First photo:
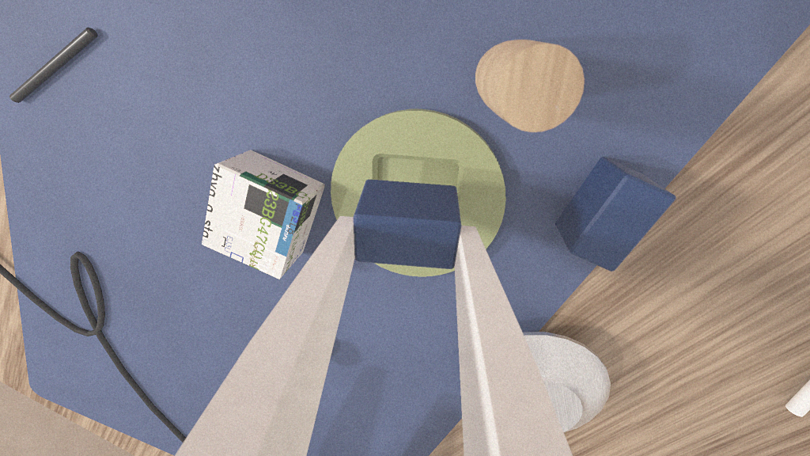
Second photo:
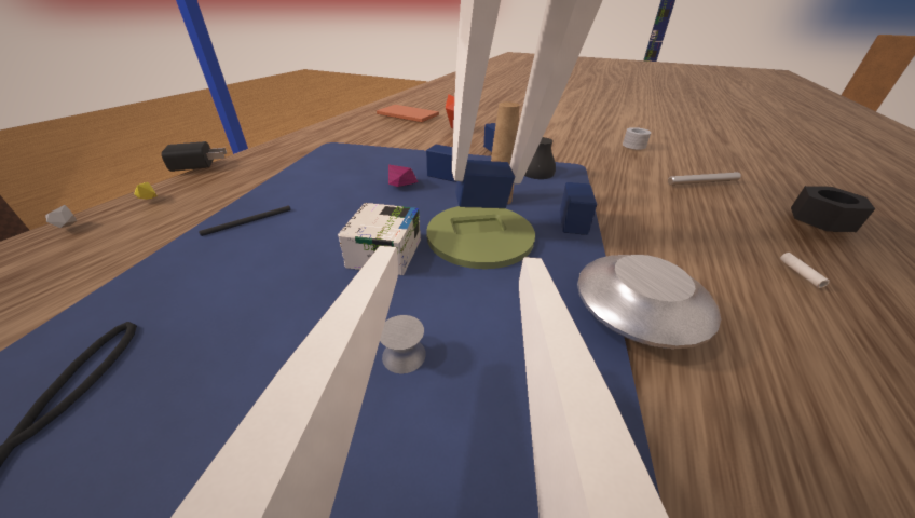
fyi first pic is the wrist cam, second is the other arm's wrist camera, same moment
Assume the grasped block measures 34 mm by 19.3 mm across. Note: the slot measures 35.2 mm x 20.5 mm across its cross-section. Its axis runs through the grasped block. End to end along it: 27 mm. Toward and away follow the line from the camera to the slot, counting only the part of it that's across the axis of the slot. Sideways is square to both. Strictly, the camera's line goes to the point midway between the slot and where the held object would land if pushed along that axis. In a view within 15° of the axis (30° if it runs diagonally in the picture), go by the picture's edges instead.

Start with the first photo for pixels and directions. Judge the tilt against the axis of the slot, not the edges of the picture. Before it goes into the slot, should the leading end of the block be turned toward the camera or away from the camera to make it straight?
away

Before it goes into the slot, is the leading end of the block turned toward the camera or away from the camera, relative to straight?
toward

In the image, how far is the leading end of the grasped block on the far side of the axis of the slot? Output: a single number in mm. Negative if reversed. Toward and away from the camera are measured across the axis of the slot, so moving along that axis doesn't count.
1.1

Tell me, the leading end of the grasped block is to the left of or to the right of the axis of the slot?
Right

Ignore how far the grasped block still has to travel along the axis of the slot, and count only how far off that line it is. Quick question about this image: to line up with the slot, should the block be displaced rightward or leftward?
It should be displaced leftward.

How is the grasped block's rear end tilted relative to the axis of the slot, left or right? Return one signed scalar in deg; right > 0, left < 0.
8

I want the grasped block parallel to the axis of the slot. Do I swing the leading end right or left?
Right

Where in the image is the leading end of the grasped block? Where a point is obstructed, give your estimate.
(409, 203)

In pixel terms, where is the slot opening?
(416, 184)

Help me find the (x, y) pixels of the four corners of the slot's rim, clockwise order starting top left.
(376, 157), (459, 164), (454, 210), (376, 202)

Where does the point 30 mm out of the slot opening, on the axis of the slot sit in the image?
(404, 210)

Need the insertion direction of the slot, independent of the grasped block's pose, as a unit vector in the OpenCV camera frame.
[0.16, -0.43, 0.89]

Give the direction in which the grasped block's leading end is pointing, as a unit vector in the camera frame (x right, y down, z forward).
[0.06, -0.56, 0.83]

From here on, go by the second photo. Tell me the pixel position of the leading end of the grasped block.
(480, 200)

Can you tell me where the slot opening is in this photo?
(478, 223)

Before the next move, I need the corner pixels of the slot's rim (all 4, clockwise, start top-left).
(452, 219), (497, 215), (504, 229), (457, 233)

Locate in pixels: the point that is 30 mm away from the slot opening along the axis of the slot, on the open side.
(480, 186)

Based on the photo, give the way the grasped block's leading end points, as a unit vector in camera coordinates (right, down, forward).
[-0.14, 0.72, 0.68]

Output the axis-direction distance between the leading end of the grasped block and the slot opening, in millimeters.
19.9 mm

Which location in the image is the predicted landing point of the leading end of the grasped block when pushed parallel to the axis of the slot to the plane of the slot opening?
(478, 224)

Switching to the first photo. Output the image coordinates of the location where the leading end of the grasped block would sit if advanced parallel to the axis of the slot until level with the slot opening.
(416, 187)
